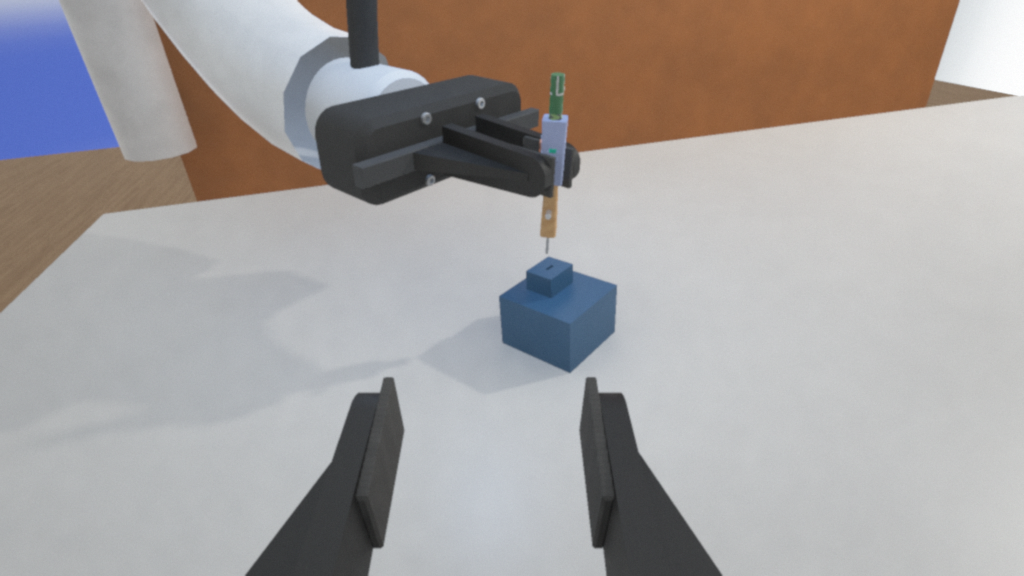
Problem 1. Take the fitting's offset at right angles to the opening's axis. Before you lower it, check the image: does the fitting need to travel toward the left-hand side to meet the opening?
No
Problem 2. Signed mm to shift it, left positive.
-1 mm
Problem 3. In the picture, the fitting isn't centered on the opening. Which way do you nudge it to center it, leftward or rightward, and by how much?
Rightward, 1 mm
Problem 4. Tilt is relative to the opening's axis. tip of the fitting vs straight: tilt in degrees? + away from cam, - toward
+2°
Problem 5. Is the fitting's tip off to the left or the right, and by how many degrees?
The left, 4°
